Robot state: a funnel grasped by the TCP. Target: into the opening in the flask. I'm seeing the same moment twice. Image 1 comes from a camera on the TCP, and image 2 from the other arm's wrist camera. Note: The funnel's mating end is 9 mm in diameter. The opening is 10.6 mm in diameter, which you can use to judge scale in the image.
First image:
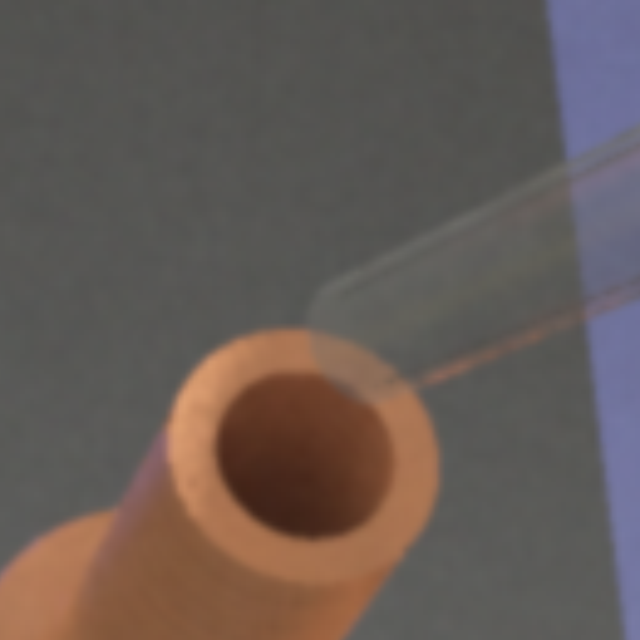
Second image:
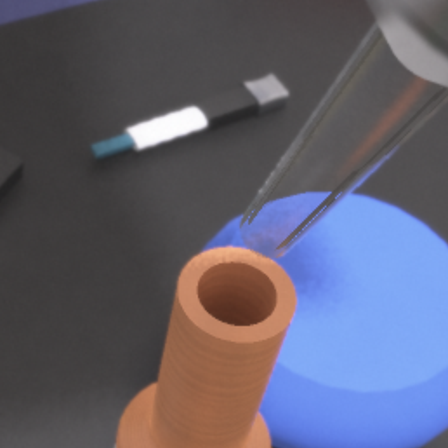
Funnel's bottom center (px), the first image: (360, 340)
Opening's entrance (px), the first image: (305, 454)
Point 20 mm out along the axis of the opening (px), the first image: (398, 308)
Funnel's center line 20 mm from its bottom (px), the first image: (592, 234)
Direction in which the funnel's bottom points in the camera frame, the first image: [-0.69, 0.29, 0.66]
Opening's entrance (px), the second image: (237, 293)
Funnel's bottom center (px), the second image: (268, 230)
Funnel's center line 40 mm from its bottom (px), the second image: (403, 72)
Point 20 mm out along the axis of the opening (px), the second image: (268, 185)
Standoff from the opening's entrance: 12 mm
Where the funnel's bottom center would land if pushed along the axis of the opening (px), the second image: (250, 290)
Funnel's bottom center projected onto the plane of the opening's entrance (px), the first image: (307, 425)

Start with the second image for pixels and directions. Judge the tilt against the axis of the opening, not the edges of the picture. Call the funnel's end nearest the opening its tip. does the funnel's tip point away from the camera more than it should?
yes

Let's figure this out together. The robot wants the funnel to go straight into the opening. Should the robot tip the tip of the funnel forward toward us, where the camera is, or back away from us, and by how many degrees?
Forward toward us, 20 degrees.

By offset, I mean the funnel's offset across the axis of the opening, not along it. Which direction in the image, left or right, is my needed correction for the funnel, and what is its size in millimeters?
Left, 2 mm

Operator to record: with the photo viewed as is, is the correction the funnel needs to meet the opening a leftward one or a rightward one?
Leftward

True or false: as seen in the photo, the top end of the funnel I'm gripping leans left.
False

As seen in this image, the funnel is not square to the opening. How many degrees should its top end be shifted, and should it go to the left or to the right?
10 degrees, to the left

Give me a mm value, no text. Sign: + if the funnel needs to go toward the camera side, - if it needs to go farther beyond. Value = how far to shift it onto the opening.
1

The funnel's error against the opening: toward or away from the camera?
Away

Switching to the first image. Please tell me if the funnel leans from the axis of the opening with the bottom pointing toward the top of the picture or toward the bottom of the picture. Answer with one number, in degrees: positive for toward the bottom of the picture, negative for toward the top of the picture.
-3

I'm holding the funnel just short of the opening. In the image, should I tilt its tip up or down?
Down
